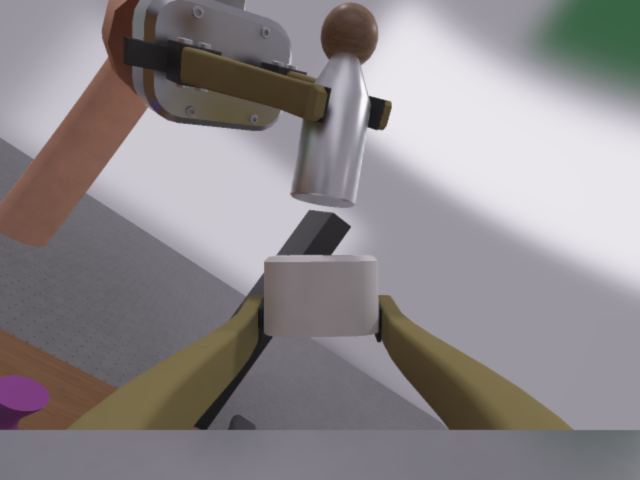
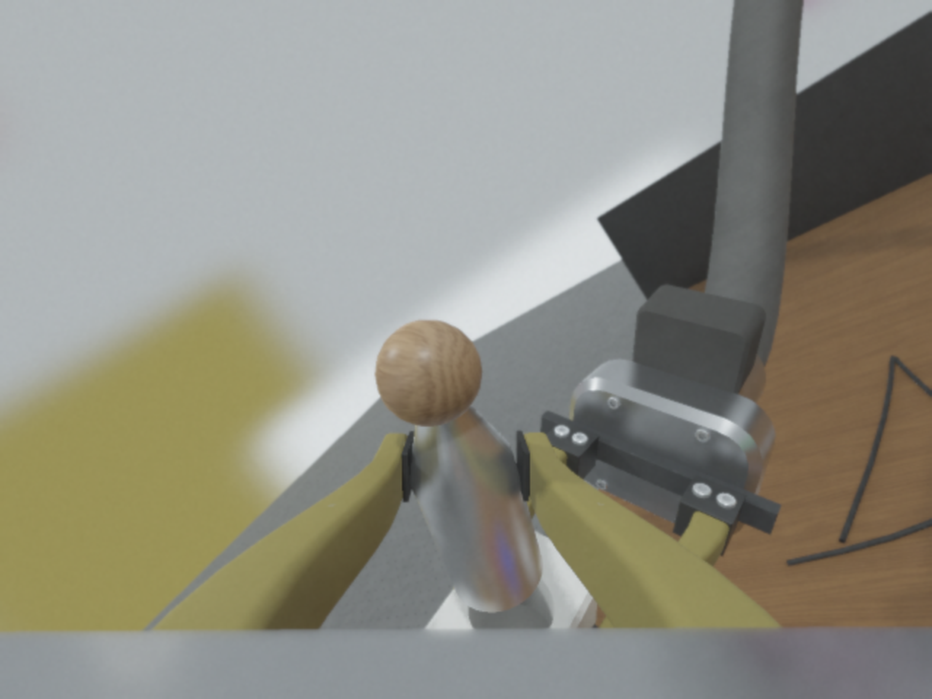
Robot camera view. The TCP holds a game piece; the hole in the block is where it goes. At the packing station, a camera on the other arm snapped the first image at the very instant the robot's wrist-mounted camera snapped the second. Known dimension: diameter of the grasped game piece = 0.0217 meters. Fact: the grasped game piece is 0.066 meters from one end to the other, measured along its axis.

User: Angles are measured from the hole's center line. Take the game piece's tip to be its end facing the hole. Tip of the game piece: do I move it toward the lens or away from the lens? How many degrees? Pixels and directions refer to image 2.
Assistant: Away from the lens, 6°
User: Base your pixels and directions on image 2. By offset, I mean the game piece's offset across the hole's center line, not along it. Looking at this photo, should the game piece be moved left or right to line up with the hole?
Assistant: It should be moved right.
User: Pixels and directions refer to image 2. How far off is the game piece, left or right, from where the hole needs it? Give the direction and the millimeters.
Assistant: 2.1 mm left
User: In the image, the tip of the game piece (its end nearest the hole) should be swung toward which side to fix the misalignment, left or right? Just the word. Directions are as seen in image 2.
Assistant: left
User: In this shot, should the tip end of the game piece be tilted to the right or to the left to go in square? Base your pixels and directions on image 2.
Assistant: It should be tilted to the left.
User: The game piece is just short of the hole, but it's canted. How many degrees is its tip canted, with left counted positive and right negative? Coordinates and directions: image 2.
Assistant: -8°
